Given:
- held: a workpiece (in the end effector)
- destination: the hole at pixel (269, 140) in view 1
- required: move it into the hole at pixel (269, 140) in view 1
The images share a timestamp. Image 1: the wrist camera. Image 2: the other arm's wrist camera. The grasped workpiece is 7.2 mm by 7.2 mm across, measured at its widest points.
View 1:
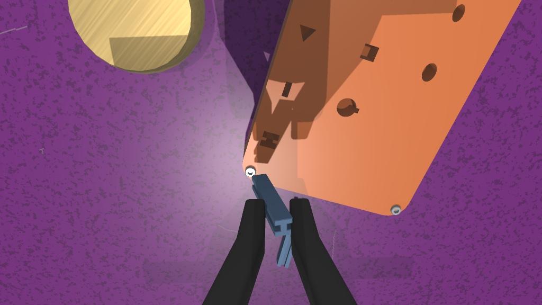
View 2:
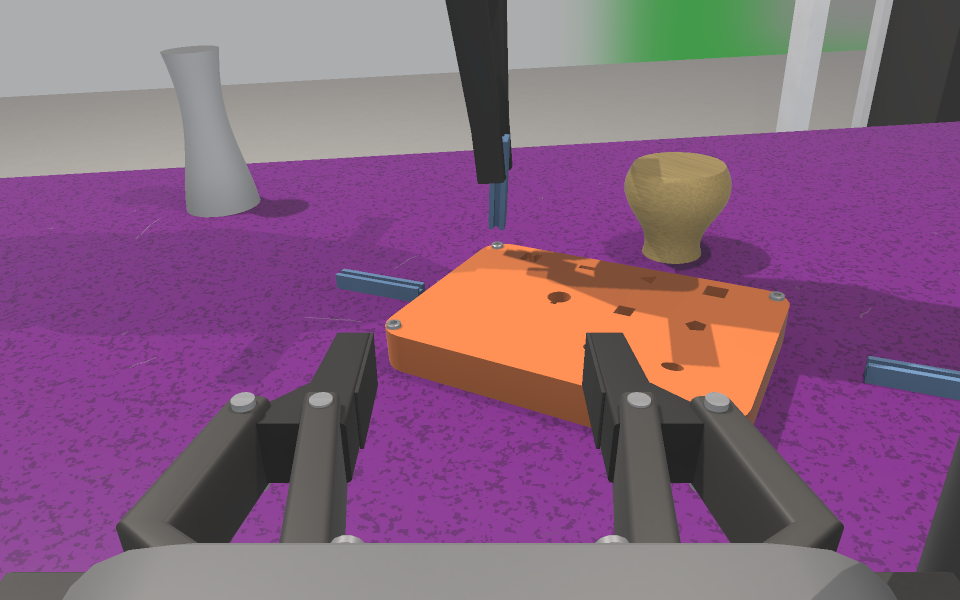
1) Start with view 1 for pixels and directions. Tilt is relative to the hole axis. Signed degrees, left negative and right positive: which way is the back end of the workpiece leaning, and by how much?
+13°

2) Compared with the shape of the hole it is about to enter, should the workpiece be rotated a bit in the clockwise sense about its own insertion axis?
Yes

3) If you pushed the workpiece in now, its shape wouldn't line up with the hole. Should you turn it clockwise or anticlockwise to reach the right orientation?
Turn it clockwise.

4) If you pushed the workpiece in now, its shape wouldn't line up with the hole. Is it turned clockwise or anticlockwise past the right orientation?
It's turned anticlockwise past it.

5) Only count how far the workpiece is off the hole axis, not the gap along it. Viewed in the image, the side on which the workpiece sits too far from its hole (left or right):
Left

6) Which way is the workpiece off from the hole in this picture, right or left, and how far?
Left, 5 mm

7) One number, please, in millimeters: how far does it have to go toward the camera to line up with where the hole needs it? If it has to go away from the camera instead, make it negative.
+16 mm

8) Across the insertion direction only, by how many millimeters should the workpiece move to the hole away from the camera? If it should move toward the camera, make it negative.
-16 mm

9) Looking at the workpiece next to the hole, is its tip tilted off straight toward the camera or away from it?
Its tip is tilted off away from the camera.

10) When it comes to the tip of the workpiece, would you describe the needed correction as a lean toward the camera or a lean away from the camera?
Toward

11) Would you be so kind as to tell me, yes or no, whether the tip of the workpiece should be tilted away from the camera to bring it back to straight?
No
